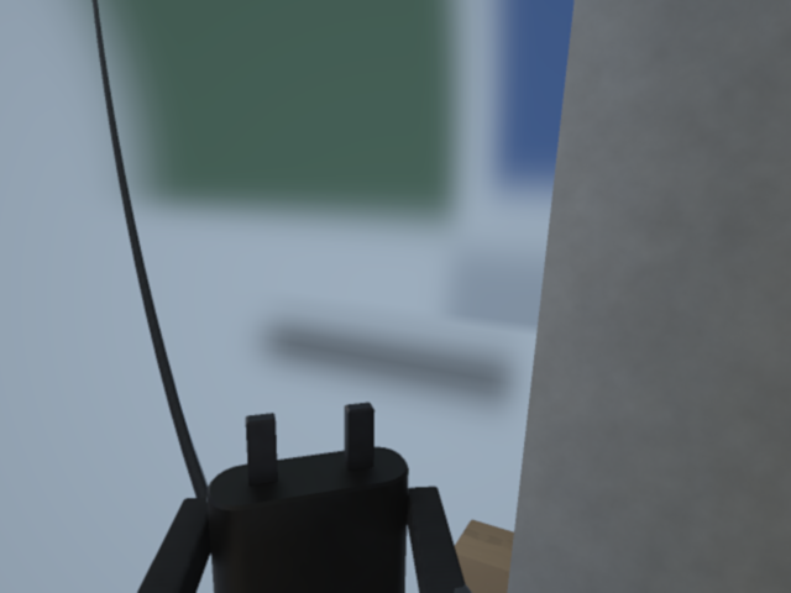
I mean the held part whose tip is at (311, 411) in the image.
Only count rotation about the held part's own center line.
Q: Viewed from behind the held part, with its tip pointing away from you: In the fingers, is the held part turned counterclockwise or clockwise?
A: clockwise
